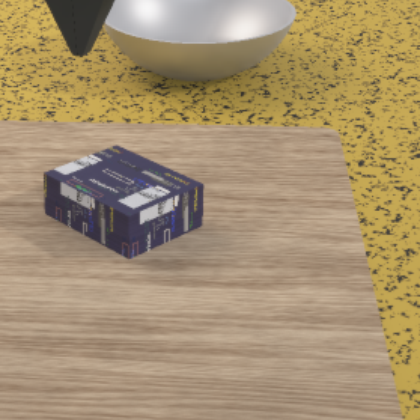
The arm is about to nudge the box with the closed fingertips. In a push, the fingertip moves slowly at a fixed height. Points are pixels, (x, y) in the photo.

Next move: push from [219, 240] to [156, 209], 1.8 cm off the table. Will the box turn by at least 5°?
No.

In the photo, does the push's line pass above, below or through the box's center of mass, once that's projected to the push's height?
Through it
